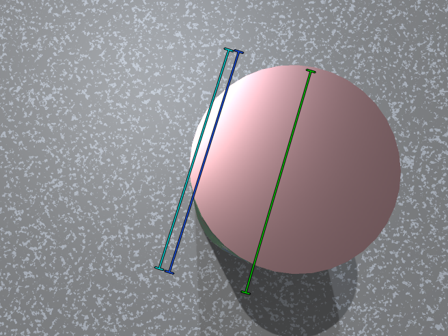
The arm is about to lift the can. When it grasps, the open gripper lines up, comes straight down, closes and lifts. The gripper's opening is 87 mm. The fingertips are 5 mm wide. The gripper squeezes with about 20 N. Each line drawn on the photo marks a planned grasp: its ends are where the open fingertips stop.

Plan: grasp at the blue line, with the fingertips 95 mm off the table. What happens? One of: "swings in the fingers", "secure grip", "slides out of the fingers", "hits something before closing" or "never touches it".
slides out of the fingers
